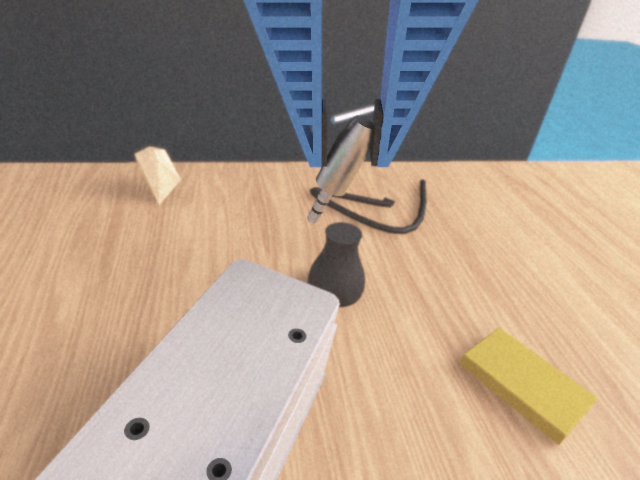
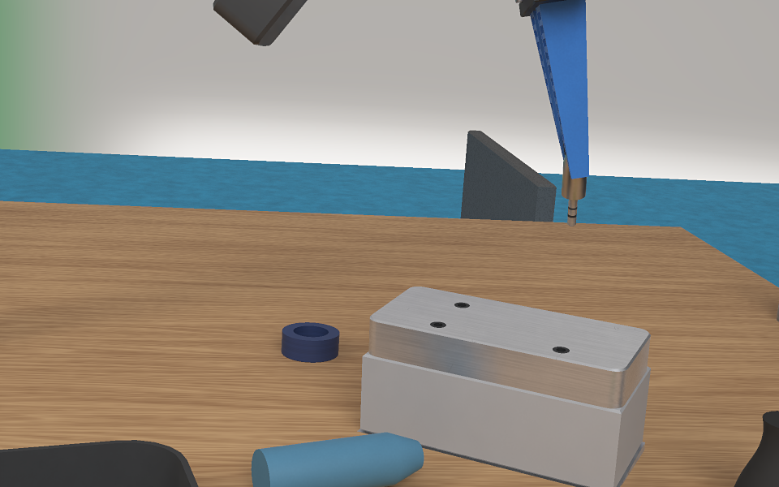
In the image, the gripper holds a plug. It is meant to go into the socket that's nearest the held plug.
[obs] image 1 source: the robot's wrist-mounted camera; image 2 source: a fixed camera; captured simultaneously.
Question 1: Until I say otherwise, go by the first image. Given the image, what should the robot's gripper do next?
Swing the plug's tail end 14.7° left, pivoting on its tip. Shift the plug 3 mm right. Then guide it straight in.
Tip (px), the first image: (311, 220)
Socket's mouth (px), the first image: (297, 335)
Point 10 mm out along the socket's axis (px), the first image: (301, 317)
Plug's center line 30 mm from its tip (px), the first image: (356, 138)
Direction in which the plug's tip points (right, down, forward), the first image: [-0.40, 0.69, 0.60]
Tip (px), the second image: (571, 224)
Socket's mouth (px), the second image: (561, 350)
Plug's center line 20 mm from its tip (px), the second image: (574, 180)
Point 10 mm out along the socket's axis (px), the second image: (563, 327)
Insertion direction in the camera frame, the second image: [-0.03, 0.95, 0.30]
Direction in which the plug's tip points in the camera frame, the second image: [0.03, 0.85, 0.53]
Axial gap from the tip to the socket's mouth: 53 mm
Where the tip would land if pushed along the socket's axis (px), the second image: (560, 347)
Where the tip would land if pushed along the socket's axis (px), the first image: (290, 334)
